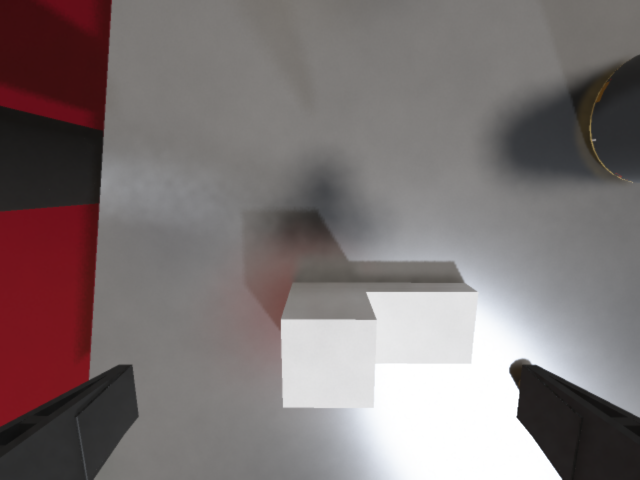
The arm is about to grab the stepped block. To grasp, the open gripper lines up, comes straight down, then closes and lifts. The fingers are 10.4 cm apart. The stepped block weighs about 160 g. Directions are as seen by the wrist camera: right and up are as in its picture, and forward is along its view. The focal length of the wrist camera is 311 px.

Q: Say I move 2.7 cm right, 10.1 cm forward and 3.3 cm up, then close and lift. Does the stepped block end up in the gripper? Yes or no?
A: No

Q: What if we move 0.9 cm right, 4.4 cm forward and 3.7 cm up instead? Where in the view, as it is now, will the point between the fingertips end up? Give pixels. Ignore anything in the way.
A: (344, 250)
